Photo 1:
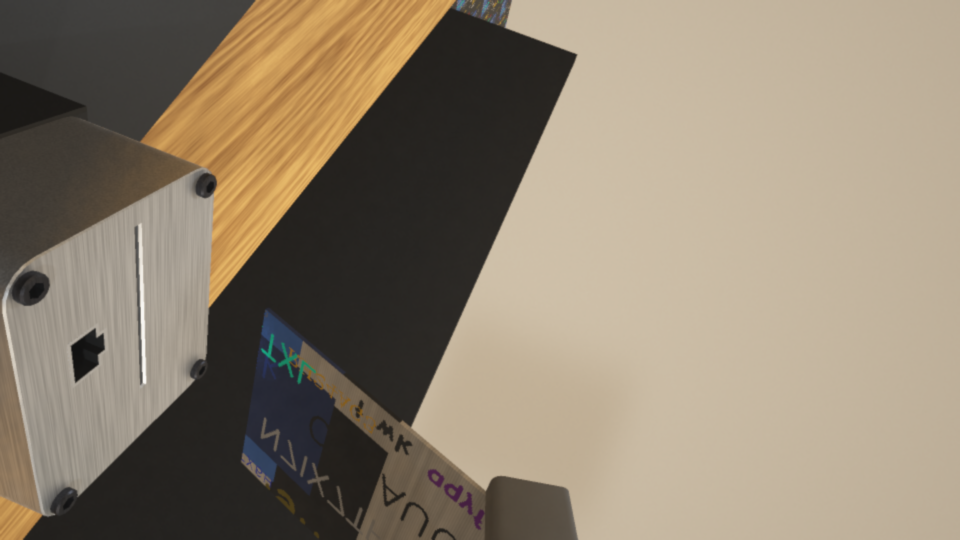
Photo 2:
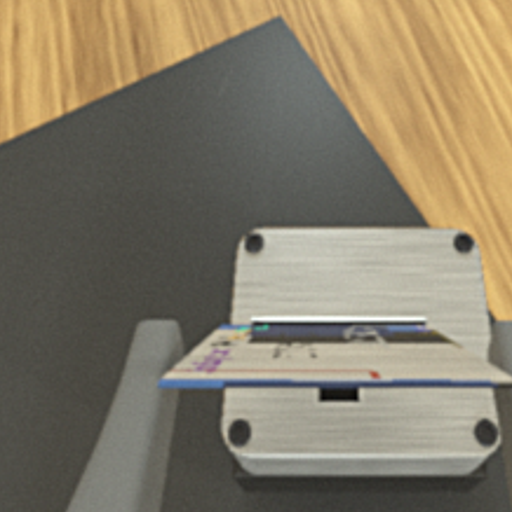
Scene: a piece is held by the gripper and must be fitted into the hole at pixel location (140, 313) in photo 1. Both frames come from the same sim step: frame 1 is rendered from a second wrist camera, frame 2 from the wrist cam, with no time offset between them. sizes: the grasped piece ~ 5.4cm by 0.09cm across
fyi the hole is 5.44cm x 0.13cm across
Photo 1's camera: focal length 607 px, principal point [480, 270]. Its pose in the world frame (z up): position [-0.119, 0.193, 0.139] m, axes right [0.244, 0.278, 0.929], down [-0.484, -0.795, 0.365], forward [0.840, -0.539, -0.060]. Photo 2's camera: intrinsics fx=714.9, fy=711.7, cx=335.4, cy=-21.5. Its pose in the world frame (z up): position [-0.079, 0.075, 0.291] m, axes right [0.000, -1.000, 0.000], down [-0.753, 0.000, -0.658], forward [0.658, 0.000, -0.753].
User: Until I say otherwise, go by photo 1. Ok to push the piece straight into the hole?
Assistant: No. Tilt the piece's rear end 17° toward the top of the picture and 12° to the far side, pivoting on its tip. Shift the piece 7.1 mm toward the top of the picture and 10.6 mm to the far side. Then slide it straight in.
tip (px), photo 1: [253, 392]
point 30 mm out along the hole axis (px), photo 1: [244, 355]
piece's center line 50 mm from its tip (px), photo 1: [407, 535]
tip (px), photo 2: [326, 327]
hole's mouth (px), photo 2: [338, 321]
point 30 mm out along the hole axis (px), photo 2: [339, 290]
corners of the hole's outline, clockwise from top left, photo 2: [255, 319], [421, 319], [422, 324], [255, 324]
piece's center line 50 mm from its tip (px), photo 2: [332, 352]
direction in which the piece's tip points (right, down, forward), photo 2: [-0.04, 0.36, 0.93]
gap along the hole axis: 39.8 mm
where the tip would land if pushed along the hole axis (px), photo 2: [327, 365]
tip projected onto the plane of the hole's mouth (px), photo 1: [104, 330]

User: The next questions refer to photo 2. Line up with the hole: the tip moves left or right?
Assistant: right

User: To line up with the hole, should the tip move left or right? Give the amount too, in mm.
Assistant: right, 3.5 mm

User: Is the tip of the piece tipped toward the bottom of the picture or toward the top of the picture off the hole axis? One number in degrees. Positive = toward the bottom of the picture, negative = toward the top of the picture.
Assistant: -20

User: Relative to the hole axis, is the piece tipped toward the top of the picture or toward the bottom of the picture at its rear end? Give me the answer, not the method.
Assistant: down
